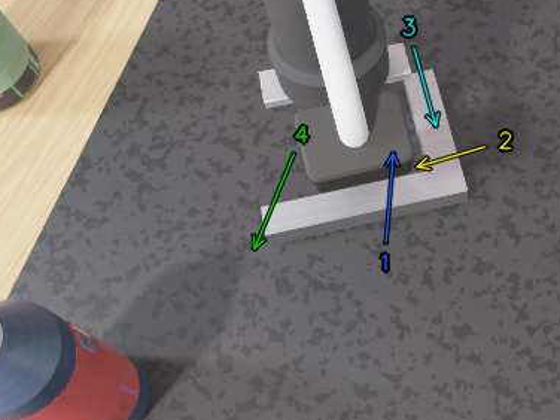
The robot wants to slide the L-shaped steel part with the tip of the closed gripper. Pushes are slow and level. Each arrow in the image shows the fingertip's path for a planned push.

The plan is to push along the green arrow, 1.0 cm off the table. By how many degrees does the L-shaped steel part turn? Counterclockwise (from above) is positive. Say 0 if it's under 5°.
8

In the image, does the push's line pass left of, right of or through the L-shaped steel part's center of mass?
Left of it

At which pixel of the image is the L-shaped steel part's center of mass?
(391, 173)
